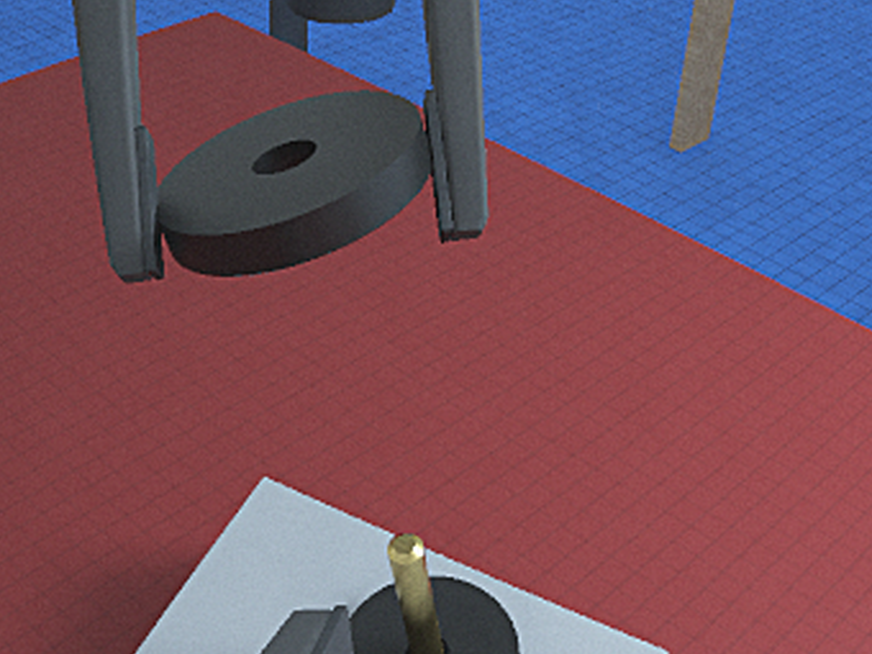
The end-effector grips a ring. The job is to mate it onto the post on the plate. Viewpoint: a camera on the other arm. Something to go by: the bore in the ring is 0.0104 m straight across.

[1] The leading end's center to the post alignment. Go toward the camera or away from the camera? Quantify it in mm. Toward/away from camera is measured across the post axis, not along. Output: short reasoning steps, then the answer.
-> Leading end at (299, 198), post at (404, 544)
Gap along the axis ≈ 90.0 mm
Pushed straight on, it lands at (370, 523)
Its miss has a component of 27.6 px away from the camera
Scale that way ≈ 4.09 px/mm
Offset = 27.6 / 4.09 = 6.7 mm
So: 6.7 mm toward
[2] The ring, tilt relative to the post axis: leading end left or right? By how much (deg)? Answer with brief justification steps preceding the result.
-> Leading end at (299, 198)
10 mm back along its center line: (278, 141)
If it were straight, that would be at (289, 148)
The difference has a component of 9.8 px left
At about 6.69 px/mm, that's 9.8 / 6.69 = 1.5 mm
Its rear end leans asin(1.5 / 10) = 9° that way, so its leading end points right
So: 9° right
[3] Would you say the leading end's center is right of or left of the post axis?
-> Left
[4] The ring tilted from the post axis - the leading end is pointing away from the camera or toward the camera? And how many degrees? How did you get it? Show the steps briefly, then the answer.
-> If it were straight, the ring would be seen about 49° from end-on
It's seen about 66° from end-on
Its rear end leans 66 - 49 = 17° away from the camera, so its leading end points toward the camera
So: 17° toward
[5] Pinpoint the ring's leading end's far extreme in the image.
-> (296, 143)
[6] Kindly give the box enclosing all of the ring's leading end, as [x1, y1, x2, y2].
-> [170, 130, 433, 278]
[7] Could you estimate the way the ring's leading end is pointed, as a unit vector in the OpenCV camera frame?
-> [0.19, 0.77, 0.61]
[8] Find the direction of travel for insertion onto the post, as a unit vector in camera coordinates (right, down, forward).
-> [-0.03, 0.62, 0.79]
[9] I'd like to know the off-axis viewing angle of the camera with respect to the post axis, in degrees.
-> 33
